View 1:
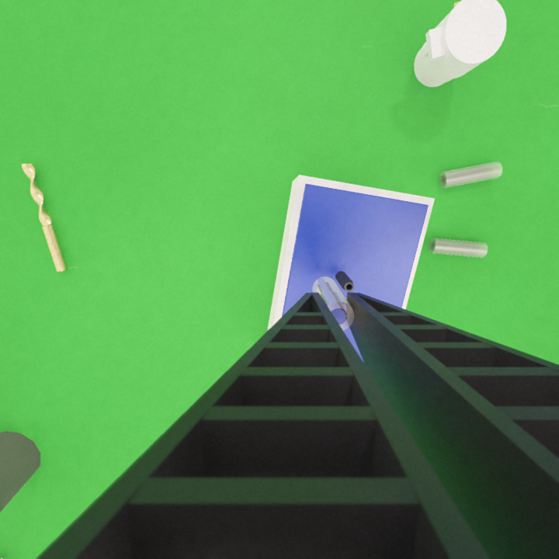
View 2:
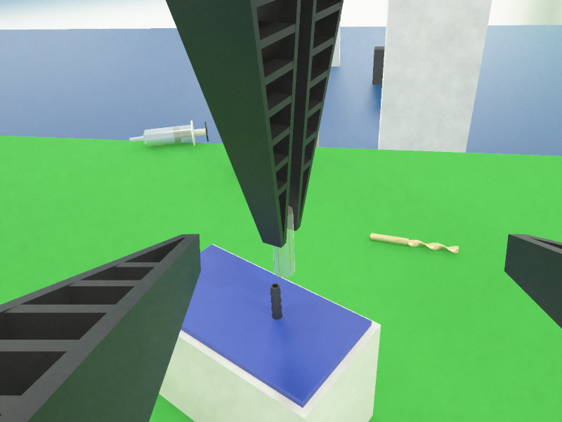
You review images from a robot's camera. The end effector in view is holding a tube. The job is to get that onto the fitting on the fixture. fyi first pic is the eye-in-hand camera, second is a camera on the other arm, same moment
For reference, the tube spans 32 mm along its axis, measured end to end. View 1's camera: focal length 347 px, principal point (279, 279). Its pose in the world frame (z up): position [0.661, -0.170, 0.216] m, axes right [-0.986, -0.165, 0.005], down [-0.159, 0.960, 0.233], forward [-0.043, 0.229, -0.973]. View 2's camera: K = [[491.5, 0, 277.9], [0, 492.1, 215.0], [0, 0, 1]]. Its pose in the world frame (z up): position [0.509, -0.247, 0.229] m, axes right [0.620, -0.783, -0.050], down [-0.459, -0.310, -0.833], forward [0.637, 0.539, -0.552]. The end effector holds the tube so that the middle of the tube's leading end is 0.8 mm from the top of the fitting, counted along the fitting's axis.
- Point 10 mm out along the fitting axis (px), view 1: (354, 294)
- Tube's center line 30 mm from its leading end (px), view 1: (337, 314)
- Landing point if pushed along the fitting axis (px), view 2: (284, 272)
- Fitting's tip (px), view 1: (349, 287)
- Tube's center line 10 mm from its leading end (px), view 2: (283, 253)
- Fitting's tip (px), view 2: (275, 285)
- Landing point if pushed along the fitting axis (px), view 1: (324, 287)
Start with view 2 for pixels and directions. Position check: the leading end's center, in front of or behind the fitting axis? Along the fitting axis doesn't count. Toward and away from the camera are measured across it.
Behind
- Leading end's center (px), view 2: (284, 271)
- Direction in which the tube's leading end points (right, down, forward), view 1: [0.00, -0.23, 0.97]
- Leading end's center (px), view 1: (324, 288)
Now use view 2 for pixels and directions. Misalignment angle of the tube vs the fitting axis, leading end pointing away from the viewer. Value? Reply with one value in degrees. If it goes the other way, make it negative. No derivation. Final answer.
0
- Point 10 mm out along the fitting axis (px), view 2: (273, 267)
